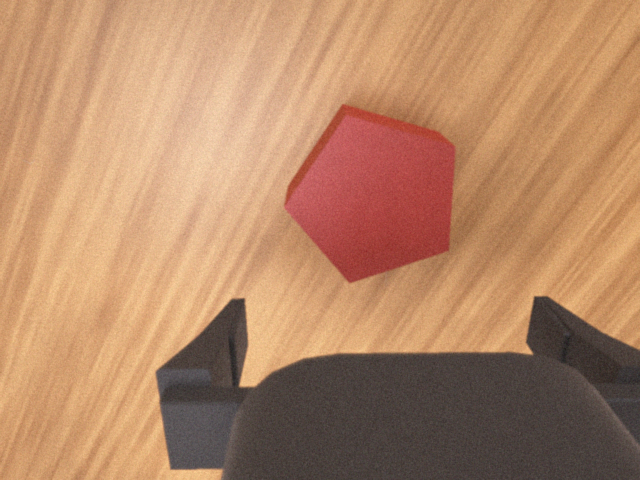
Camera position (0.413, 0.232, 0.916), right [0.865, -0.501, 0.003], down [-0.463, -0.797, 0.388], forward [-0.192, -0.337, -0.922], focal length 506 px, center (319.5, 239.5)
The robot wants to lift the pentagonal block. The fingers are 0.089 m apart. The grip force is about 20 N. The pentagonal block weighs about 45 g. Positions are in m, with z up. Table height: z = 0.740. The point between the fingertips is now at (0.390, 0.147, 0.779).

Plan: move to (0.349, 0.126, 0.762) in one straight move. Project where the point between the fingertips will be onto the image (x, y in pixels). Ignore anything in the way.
(311, 385)

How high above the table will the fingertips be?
0.022 m

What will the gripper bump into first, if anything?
Nothing

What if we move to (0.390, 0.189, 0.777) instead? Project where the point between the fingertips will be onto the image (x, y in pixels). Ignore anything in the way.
(320, 208)

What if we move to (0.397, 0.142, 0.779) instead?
(415, 321)
